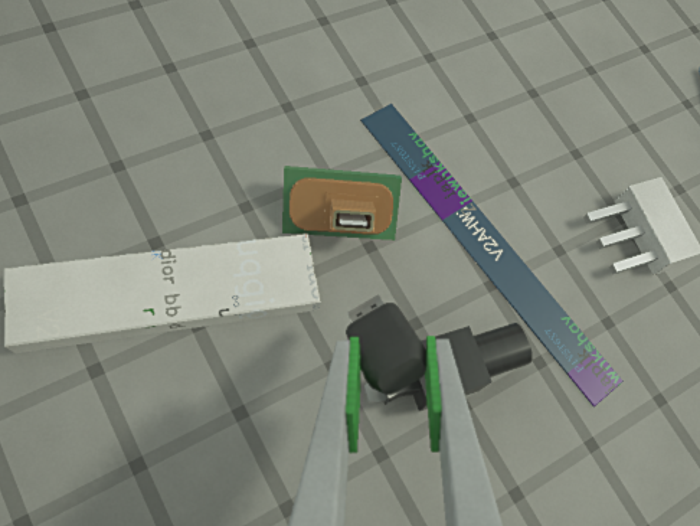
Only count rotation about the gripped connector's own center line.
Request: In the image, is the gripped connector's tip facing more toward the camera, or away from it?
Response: away
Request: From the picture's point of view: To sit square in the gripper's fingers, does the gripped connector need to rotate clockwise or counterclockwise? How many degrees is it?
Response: clockwise, 26 deg
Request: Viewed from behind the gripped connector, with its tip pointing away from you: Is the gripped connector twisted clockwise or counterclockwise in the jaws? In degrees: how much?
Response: counterclockwise, 26 deg
